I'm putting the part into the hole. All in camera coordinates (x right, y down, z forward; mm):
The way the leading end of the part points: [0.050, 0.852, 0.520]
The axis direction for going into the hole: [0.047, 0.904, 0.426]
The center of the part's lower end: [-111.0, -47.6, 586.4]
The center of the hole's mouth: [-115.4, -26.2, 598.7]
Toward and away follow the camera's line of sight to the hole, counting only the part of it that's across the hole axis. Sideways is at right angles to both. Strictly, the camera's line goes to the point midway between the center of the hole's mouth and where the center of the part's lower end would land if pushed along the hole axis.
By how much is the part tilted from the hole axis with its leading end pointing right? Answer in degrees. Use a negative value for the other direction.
2
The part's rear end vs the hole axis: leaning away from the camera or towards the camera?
towards
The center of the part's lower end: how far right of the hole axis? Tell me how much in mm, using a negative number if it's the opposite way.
5
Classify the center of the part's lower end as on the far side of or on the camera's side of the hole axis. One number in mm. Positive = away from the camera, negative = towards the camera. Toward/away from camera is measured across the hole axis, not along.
-3
